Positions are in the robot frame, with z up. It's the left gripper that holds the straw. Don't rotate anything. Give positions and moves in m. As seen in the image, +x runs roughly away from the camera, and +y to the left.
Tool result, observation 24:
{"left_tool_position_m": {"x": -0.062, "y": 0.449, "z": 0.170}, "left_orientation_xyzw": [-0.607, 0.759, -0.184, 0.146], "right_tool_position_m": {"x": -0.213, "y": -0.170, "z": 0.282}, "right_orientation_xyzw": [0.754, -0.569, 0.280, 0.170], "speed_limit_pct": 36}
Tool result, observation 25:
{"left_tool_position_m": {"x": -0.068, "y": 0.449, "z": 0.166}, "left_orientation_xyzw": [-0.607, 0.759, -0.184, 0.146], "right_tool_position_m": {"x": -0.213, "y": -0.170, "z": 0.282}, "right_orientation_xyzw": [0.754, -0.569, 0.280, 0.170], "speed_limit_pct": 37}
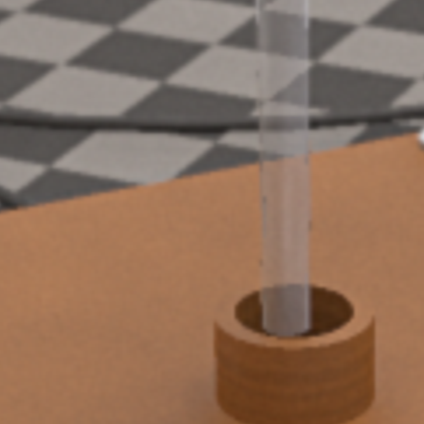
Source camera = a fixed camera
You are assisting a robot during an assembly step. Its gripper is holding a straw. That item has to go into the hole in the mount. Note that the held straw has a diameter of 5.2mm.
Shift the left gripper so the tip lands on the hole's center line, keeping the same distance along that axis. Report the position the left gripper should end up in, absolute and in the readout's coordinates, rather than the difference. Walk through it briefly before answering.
Now at {"x": -0.068, "y": 0.449, "z": 0.166}
Move by {"x": 0.004, "y": -0.001, "z": 0.000}
x: -0.068 + 0.004 = -0.064
y: 0.449 - 0.001 = 0.448
z: 0.166 + 0.000 = 0.166
So: {"x": -0.064, "y": 0.448, "z": 0.166}

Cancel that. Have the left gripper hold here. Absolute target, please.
{"x": -0.068, "y": 0.449, "z": 0.166}

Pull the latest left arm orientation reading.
[-0.607, 0.759, -0.184, 0.146]
